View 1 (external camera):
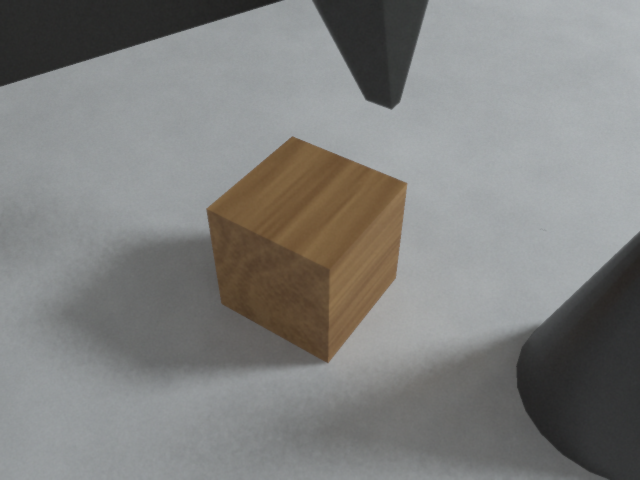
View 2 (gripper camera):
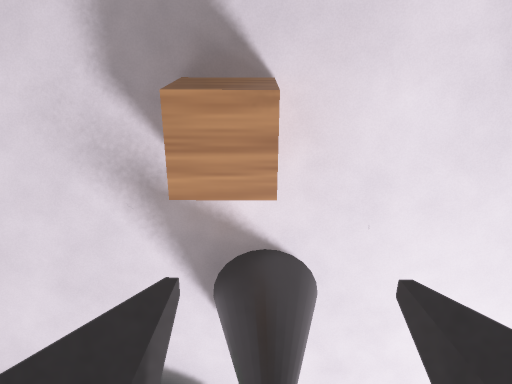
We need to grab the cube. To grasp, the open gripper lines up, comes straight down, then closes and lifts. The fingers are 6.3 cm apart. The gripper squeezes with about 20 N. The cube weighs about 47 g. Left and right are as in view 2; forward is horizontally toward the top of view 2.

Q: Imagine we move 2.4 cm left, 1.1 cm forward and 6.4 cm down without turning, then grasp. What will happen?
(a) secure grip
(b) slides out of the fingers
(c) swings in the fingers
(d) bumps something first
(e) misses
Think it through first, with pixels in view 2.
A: Open fingertips: [149, 174] and [295, 176]
Their height above the table: 2.6 cm
Way in: clear.
The fingers overlap it by 1.6 cm from their tips.
Width at the pads: 4.2 cm
Once gripped, the pads press on it head-on.
Weight: about 47 g
Center of mass: [225, 134], 1.7 cm horizontally from the middle of where it's gripped
The pads can hold that.
Answer: a

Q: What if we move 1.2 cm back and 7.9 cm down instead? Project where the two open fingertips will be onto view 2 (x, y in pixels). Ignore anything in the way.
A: [211, 209] and [339, 211]

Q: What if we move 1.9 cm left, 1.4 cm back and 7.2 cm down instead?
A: [169, 220] and [301, 221]
